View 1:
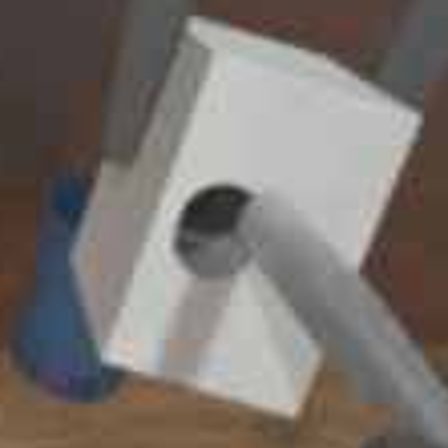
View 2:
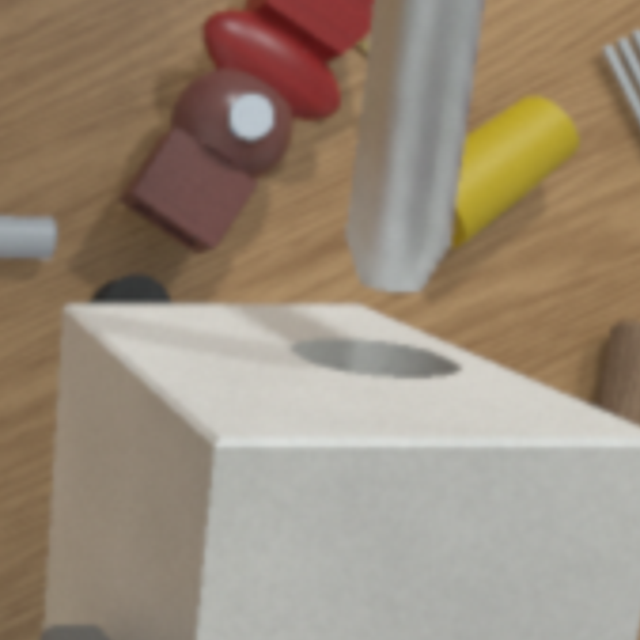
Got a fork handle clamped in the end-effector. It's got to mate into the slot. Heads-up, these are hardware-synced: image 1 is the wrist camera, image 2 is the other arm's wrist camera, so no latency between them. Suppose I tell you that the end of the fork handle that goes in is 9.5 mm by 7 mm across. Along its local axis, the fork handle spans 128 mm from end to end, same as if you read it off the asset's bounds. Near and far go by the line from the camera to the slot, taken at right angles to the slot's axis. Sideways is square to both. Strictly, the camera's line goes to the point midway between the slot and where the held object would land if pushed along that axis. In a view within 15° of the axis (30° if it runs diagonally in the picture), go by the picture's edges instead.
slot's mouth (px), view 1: (219, 232)
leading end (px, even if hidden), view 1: (258, 213)
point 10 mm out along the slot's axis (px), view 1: (232, 252)
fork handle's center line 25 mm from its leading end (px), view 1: (301, 266)
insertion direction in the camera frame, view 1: [0.03, -0.28, 0.96]
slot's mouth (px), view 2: (373, 357)
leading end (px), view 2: (390, 285)
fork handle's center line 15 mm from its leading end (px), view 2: (414, 106)
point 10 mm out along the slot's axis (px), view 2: (386, 249)
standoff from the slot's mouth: 7.8 mm
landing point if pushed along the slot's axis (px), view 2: (379, 373)
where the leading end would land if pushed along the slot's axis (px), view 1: (247, 199)
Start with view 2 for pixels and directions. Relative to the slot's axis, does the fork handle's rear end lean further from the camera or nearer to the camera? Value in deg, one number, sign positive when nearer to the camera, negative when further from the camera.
0
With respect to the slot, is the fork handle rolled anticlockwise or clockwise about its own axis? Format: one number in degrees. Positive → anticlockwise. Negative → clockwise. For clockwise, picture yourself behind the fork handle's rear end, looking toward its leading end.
0
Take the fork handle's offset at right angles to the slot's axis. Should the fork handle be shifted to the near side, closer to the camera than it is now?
No
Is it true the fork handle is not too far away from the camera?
Yes
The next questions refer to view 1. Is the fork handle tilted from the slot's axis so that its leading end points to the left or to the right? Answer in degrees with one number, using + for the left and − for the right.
0
